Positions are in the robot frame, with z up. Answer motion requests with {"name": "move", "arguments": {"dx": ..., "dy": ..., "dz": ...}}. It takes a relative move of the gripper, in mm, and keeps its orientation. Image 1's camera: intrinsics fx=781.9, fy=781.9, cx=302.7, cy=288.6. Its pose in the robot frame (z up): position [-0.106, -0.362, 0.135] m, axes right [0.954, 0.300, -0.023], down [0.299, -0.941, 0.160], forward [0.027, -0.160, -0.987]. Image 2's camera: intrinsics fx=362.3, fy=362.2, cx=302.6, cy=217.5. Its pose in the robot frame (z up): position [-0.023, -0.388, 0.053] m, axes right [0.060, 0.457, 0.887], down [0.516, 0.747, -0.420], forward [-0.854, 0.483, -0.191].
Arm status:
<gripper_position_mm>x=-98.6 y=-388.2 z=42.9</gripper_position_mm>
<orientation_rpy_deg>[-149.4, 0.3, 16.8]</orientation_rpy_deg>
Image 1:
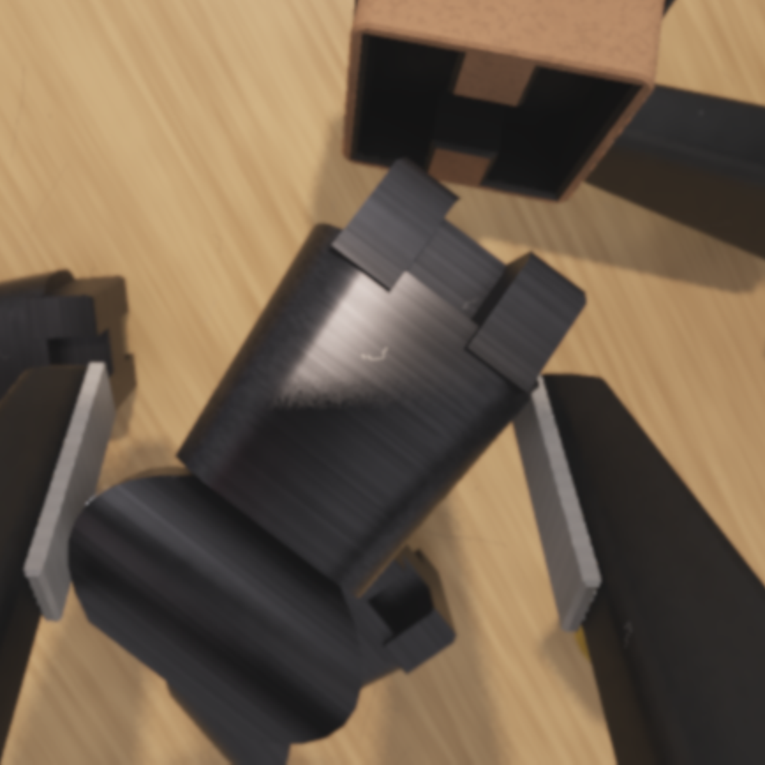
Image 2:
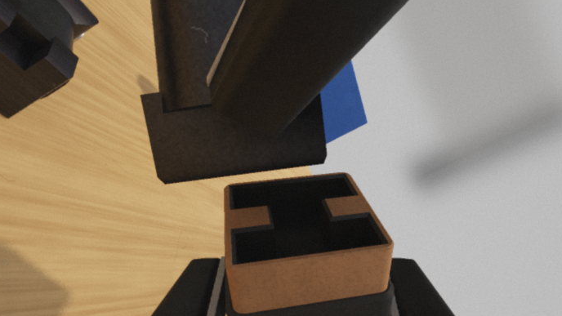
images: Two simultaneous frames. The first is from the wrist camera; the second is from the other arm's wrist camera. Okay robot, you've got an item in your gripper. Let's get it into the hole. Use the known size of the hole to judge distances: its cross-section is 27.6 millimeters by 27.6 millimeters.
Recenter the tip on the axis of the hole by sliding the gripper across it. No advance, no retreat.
{"name": "move", "arguments": {"dx": -3.3, "dy": 3.4, "dz": 7.4}}
